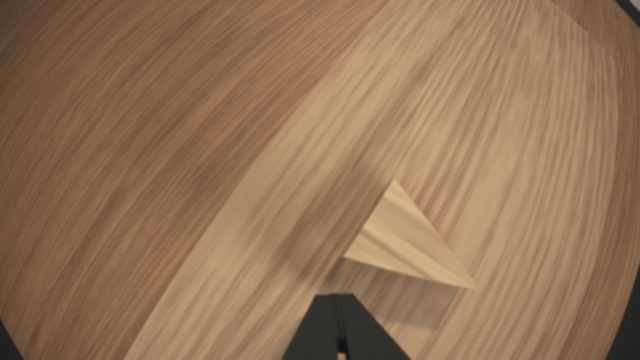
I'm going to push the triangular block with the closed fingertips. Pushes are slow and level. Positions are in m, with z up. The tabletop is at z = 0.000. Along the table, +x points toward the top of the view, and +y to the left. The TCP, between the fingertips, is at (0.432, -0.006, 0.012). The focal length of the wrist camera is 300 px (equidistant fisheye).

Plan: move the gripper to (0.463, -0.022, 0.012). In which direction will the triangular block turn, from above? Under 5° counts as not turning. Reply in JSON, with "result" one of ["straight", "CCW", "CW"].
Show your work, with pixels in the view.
The push goes from (333, 300) to (366, 236).
In the view, it goes mostly up.
The center of mass is at (402, 244).
The push's line passes left of the center of mass.
Pushing up, left of the center of mass, turns it clockwise.
Answer: {"result": "CW"}

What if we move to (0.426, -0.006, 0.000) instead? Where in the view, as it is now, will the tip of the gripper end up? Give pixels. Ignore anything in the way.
(332, 307)
